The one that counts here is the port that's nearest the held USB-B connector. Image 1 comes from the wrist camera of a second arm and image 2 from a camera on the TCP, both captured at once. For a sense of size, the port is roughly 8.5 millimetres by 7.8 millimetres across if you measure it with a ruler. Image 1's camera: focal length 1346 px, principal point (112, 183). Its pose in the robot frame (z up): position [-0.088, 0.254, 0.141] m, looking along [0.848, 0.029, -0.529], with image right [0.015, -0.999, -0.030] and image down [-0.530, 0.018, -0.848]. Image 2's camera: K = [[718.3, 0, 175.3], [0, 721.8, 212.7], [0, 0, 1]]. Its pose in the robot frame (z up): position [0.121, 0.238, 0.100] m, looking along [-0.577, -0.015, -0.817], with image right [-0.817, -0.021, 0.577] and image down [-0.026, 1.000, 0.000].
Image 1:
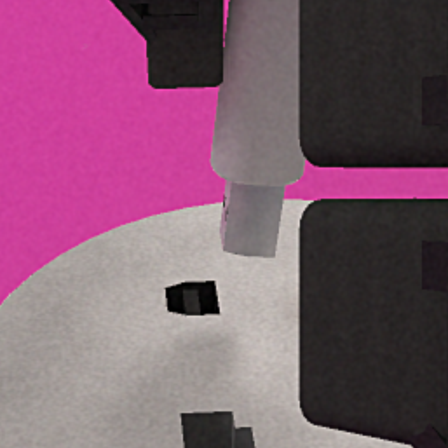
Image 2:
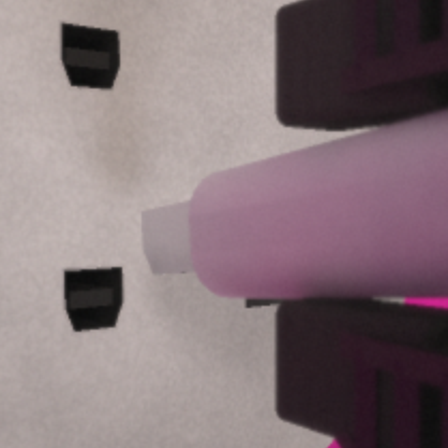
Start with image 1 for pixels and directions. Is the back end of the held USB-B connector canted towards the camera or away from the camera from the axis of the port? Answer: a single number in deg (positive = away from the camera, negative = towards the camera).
5.0
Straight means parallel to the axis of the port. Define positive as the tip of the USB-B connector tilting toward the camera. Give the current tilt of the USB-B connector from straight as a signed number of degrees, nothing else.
5.0
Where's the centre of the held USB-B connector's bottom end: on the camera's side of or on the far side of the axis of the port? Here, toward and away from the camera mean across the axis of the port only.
camera's side
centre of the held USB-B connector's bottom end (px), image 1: (246, 243)
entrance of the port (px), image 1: (191, 298)
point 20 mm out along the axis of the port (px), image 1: (192, 186)
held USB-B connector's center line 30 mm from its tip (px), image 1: (272, 49)
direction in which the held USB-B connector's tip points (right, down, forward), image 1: [-0.07, 0.89, 0.46]
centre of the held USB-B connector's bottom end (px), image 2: (171, 242)
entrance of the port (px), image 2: (94, 299)
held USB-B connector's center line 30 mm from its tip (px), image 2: (355, 217)
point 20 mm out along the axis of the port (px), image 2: (185, 317)
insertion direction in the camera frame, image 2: [-0.58, 0.00, 0.82]
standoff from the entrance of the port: 12.3 mm
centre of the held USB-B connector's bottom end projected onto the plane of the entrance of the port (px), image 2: (118, 239)
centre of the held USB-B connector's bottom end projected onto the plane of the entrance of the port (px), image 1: (244, 311)
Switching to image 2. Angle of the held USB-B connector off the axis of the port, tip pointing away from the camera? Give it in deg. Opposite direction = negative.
5.3
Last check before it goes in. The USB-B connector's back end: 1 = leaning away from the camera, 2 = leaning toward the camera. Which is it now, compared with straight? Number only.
2
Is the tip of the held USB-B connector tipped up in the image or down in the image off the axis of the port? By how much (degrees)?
down, 5.1 degrees
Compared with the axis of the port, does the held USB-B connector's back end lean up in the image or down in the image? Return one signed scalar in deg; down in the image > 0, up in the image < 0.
-5.1
